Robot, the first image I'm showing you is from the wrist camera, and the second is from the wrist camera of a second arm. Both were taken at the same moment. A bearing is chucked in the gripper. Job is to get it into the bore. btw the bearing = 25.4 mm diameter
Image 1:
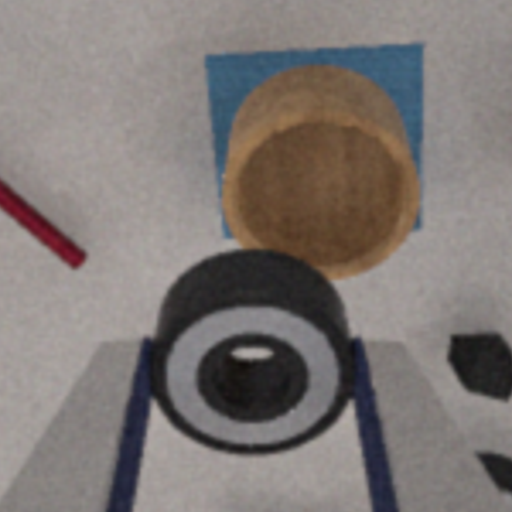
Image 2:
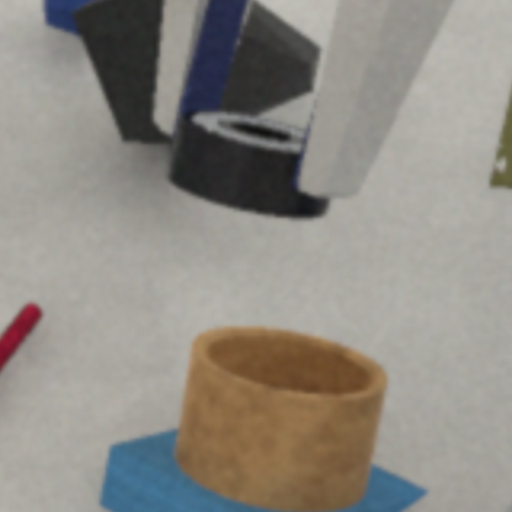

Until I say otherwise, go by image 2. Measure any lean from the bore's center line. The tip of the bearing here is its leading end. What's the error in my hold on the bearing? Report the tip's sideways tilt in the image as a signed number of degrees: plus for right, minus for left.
-3°
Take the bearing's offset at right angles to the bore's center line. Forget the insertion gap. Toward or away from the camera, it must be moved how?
Toward the camera
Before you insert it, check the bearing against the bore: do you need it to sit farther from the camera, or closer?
Closer
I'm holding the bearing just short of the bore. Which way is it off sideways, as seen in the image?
Left.
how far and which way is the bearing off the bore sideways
11 mm left
